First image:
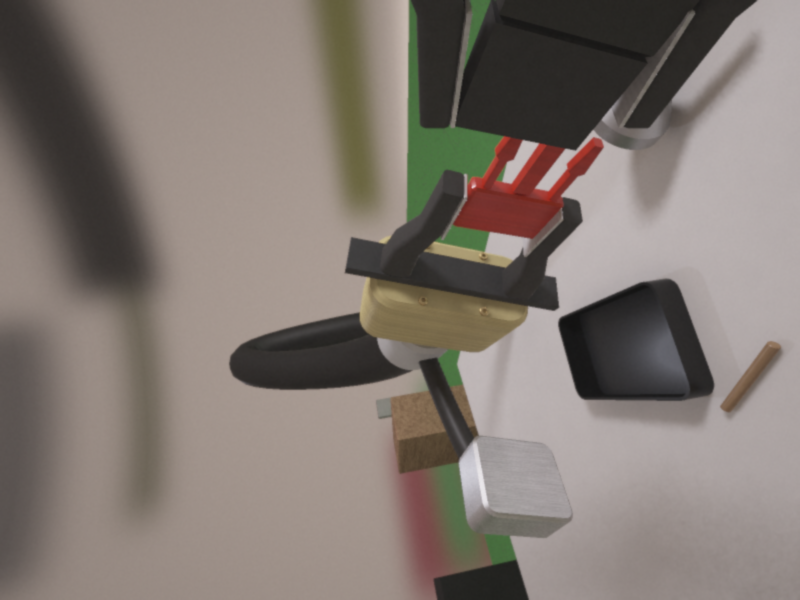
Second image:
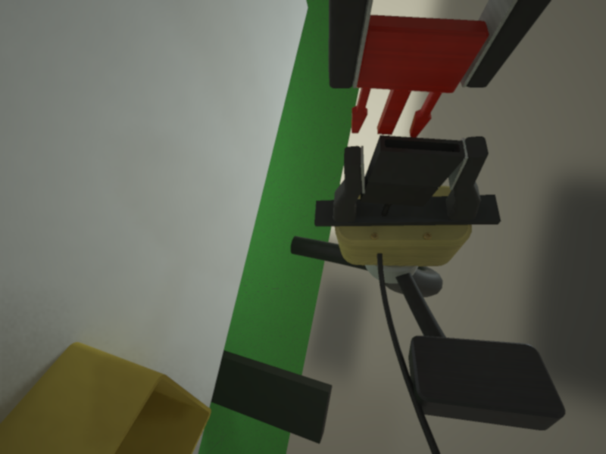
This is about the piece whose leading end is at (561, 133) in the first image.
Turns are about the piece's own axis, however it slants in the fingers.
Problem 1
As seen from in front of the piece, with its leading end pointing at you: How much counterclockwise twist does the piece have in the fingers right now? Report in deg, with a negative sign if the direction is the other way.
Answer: +4
